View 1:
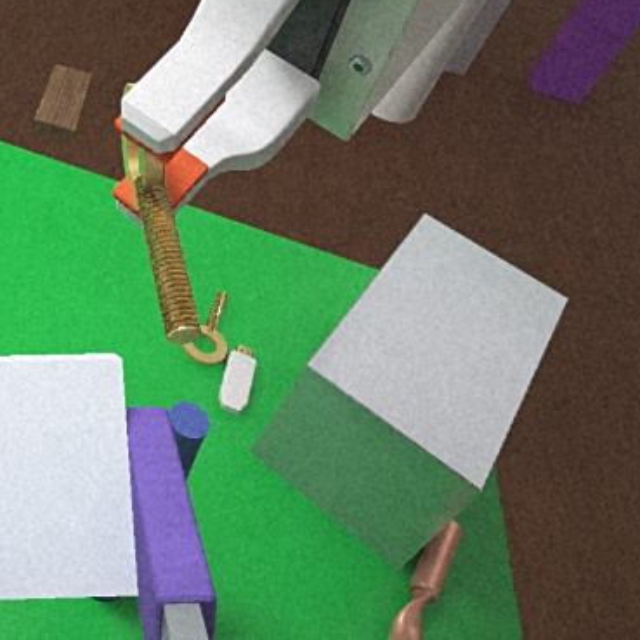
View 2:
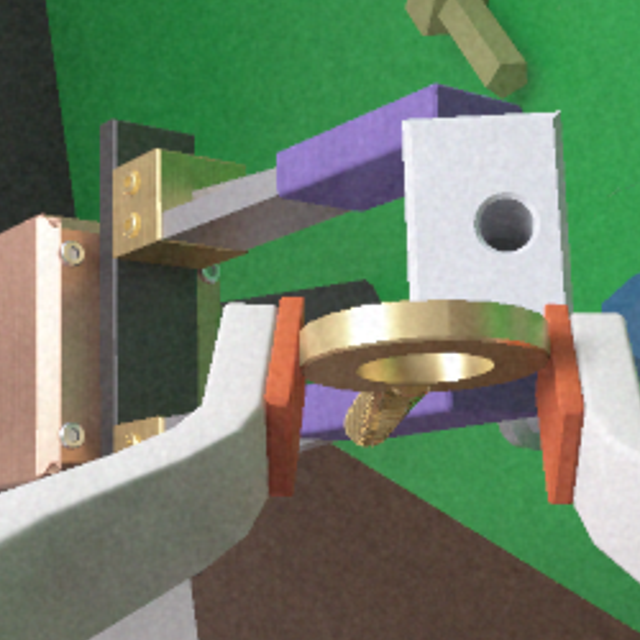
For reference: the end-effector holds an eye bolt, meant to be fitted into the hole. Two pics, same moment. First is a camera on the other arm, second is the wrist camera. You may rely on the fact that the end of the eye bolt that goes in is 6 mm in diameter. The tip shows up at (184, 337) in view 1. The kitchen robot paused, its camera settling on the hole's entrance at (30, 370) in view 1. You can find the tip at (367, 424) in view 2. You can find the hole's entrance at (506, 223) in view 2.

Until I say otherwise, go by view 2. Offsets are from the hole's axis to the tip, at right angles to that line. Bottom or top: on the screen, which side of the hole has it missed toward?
bottom
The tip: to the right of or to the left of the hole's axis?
left
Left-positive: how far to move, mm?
-18 mm
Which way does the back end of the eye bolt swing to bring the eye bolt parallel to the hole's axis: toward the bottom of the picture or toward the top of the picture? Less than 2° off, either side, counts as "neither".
down
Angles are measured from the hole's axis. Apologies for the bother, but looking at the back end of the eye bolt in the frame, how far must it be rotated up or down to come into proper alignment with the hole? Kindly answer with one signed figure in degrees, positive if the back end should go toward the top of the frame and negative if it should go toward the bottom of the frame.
-5°
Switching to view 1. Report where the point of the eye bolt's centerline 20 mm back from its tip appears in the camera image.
(161, 233)
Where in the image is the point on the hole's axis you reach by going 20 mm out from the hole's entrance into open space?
(28, 265)
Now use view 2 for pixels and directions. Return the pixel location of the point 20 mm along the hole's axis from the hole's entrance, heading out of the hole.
(513, 180)
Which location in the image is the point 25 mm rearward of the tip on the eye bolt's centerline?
(399, 382)
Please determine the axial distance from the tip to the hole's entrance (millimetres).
1
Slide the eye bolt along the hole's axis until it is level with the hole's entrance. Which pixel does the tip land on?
(367, 424)
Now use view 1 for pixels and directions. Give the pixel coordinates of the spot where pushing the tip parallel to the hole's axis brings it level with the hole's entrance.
(185, 341)
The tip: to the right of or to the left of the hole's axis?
right
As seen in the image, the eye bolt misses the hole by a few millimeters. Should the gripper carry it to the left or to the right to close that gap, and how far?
To the left, 26 mm
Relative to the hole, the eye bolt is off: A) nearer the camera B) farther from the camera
A
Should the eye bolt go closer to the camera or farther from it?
Farther
